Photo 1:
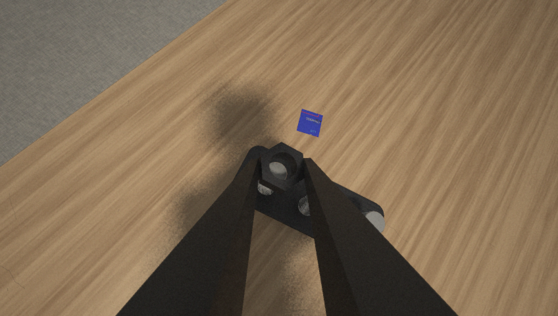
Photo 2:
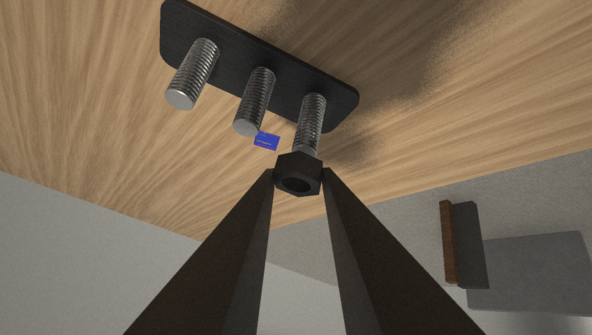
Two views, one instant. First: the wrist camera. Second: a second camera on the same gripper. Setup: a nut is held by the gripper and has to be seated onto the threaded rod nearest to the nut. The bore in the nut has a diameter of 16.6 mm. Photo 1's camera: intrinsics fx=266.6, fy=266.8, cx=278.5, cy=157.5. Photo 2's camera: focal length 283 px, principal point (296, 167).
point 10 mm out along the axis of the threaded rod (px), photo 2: (300, 167)
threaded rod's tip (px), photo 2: (303, 153)
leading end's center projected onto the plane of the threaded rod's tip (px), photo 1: (275, 174)
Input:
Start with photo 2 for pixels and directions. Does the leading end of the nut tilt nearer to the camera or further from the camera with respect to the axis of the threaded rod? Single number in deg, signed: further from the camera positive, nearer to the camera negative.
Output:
1
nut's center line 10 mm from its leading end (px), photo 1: (281, 167)
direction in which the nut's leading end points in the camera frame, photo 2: [0.22, -0.83, 0.52]
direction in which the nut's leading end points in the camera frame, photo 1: [-0.22, 0.28, 0.94]
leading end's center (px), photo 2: (301, 165)
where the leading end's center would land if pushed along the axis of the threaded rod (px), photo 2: (303, 152)
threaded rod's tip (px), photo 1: (275, 172)
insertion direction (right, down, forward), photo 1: [-0.18, 0.29, 0.94]
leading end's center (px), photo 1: (278, 171)
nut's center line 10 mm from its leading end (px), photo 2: (297, 179)
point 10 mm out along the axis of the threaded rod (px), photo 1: (278, 169)
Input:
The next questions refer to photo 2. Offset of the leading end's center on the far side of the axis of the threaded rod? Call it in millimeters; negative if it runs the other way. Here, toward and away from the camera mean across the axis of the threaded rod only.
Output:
-1.0
